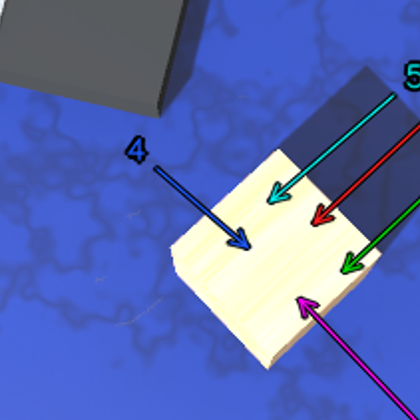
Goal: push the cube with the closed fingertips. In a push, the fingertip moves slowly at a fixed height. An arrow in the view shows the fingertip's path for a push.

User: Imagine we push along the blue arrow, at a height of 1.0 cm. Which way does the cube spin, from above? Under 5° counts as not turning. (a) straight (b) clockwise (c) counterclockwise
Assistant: a
